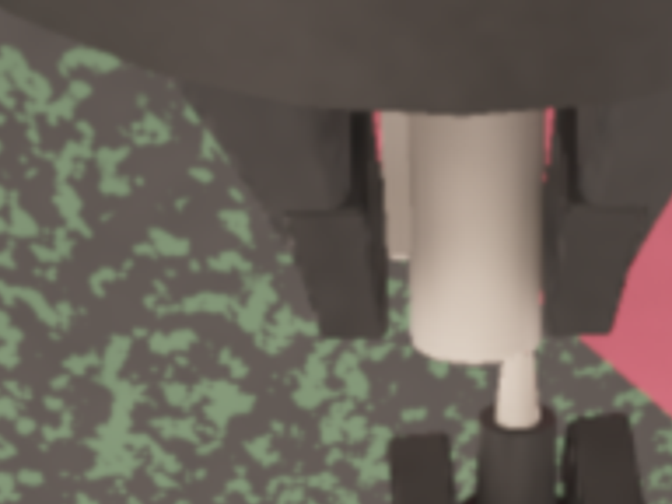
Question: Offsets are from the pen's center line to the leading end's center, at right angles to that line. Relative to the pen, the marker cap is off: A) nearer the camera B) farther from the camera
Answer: B
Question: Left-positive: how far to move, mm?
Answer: -4.7 mm
